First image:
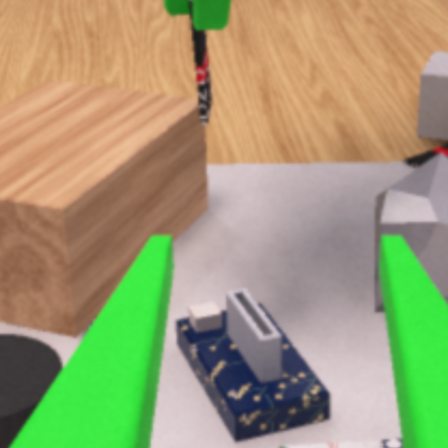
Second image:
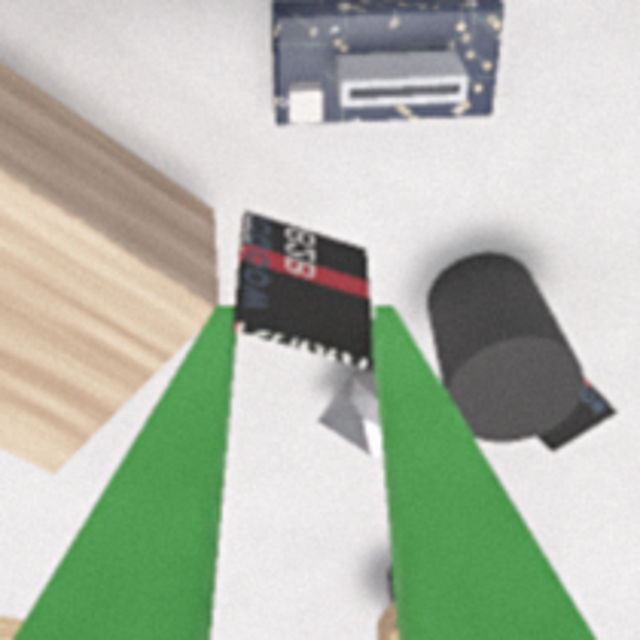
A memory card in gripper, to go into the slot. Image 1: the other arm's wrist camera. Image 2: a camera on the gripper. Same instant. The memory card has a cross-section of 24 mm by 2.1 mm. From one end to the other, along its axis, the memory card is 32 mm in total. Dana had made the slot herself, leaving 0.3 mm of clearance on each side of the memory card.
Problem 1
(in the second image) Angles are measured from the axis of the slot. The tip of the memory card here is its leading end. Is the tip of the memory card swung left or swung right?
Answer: It's swung right.
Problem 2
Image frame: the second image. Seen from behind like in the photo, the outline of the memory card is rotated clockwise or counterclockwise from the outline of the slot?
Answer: clockwise
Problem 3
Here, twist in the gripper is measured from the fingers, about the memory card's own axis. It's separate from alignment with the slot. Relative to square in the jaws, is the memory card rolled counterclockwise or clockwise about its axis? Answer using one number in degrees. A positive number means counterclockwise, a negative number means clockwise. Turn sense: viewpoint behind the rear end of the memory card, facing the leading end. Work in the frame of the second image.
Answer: -20.9
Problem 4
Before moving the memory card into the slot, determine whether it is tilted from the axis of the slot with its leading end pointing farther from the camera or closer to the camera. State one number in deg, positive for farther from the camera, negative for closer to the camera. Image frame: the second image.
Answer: -0.7
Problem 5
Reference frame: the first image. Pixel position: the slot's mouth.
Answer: (252, 312)
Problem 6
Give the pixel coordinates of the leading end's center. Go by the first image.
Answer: (206, 111)
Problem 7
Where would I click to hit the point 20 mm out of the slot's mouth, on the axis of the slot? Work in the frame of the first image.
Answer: (251, 247)
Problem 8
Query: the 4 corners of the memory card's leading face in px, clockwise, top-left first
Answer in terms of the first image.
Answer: (205, 100), (212, 99), (208, 123), (200, 124)
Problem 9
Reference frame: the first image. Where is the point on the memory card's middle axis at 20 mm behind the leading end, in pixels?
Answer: (199, 38)
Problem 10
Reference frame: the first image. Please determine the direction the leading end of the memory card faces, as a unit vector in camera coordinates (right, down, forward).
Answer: [0.07, 0.91, 0.40]
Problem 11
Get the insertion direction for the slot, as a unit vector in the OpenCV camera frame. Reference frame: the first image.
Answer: [0.00, 0.88, 0.47]
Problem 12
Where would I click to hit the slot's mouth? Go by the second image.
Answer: (404, 92)
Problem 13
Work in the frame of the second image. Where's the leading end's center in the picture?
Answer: (304, 232)
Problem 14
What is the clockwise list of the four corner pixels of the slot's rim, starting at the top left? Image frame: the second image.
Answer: (349, 88), (460, 84), (459, 95), (349, 100)
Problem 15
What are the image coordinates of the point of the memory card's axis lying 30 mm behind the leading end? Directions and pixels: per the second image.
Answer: (304, 338)
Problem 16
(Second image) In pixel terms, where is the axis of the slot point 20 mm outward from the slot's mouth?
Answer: (420, 135)
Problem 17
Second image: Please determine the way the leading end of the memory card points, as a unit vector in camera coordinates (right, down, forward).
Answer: [0.00, -0.65, 0.76]
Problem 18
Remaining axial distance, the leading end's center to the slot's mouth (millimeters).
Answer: 49.7 mm
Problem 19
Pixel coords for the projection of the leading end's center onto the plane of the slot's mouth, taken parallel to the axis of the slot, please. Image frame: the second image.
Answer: (283, 109)
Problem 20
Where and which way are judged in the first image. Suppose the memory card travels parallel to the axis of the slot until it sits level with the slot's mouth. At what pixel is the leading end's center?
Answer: (211, 271)
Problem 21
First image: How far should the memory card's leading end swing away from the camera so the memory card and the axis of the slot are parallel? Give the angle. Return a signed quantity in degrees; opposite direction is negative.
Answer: +4.3
